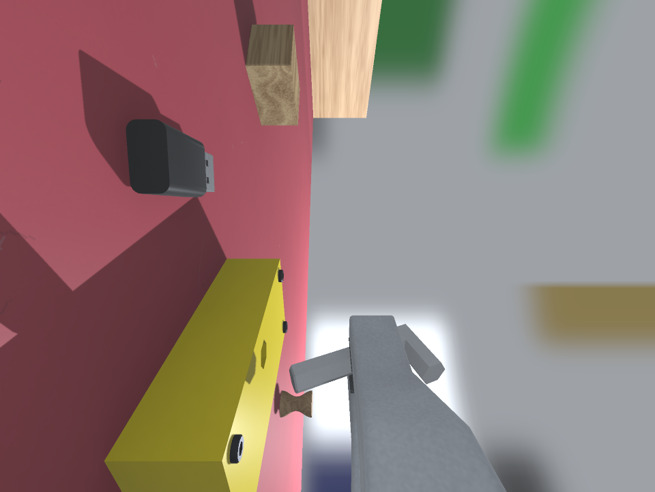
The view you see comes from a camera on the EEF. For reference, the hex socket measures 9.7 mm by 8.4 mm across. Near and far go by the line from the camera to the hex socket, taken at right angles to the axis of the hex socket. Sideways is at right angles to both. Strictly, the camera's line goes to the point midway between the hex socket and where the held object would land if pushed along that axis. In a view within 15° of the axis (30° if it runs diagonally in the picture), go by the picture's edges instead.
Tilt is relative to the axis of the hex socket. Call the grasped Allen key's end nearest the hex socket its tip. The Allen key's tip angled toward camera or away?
toward
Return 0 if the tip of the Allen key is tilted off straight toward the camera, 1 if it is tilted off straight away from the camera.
0
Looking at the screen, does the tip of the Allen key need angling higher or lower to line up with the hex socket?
Higher
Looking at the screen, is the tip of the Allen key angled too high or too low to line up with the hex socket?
Too low
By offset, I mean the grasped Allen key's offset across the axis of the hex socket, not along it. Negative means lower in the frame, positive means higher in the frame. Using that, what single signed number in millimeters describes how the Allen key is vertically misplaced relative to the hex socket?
-7.7 mm
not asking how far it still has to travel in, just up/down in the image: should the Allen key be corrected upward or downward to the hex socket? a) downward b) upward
b
